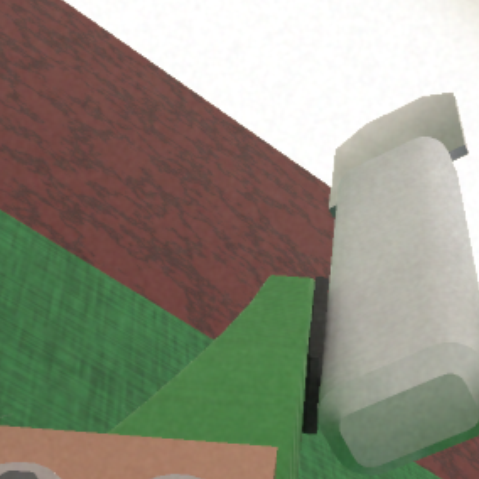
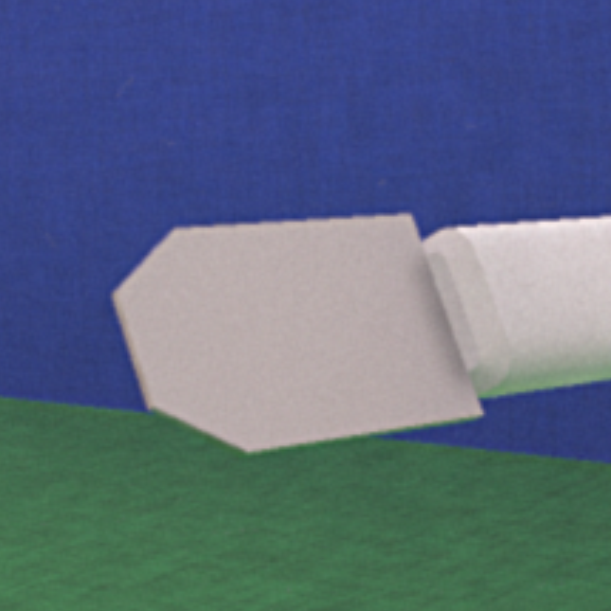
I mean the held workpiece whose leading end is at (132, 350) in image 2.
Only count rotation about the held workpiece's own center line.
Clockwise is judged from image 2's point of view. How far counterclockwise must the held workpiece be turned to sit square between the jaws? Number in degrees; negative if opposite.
+30.4

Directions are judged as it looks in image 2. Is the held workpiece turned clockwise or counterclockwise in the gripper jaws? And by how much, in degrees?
30.4° clockwise

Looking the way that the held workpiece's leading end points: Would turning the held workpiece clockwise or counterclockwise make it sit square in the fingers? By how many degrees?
30.4° clockwise
